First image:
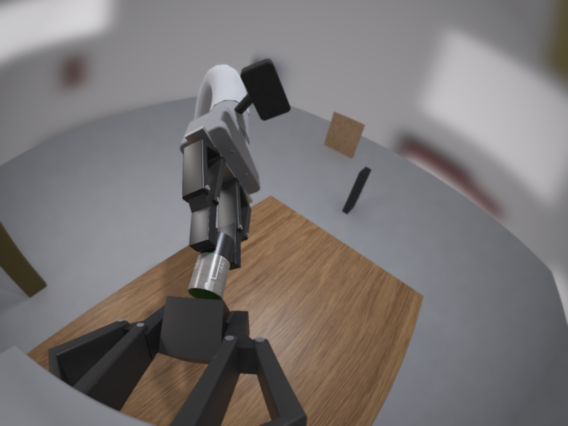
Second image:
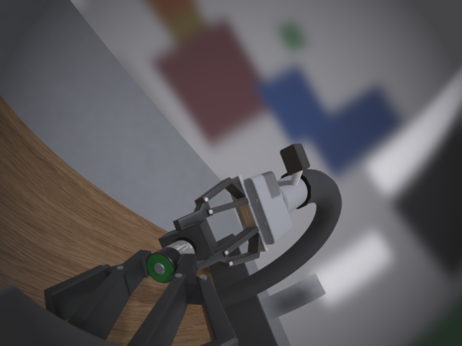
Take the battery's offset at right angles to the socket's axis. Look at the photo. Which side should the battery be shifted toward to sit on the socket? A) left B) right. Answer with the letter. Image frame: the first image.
B

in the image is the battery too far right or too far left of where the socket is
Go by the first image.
too far left

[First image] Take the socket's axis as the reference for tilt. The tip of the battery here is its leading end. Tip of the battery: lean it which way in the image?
Right

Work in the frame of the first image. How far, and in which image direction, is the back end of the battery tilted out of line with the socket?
7° to the right
